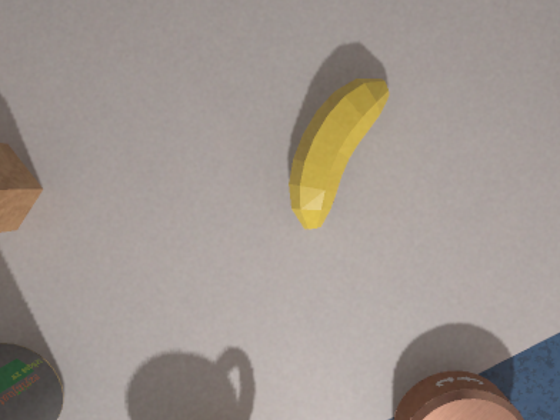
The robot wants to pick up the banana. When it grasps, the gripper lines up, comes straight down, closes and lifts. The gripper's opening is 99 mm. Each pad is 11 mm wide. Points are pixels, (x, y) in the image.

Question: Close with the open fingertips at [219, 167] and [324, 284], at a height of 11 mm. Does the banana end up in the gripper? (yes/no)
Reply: no
